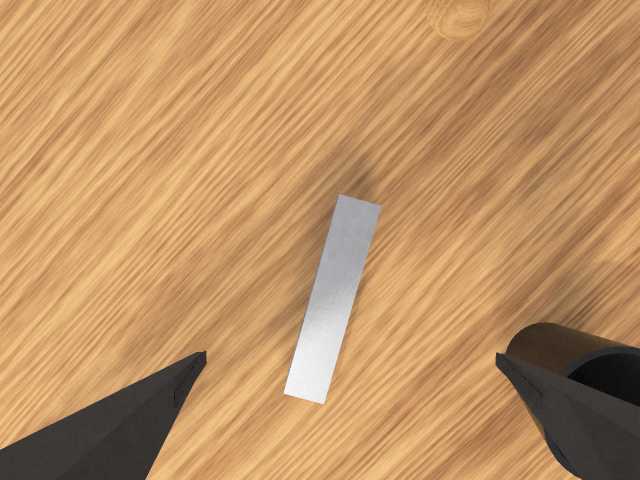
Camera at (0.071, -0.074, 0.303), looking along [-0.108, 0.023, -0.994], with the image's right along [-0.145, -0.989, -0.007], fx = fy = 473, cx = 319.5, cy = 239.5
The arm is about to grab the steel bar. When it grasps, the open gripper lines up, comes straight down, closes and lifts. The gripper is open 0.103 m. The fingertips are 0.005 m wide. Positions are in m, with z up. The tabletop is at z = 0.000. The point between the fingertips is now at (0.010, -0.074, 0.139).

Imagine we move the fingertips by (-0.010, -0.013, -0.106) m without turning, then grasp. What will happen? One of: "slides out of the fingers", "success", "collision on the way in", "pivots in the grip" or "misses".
misses

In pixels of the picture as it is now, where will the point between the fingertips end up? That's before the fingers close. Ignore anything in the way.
(364, 306)

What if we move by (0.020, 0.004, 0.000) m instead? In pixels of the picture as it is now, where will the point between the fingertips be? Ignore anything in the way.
(332, 304)

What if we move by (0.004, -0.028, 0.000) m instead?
(427, 336)

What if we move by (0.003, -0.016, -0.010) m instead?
(389, 335)

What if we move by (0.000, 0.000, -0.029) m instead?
(346, 333)

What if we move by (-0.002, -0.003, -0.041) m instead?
(351, 327)

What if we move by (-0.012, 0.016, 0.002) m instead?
(310, 398)

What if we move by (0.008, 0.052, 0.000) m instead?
(202, 355)

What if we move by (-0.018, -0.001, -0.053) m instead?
(352, 352)
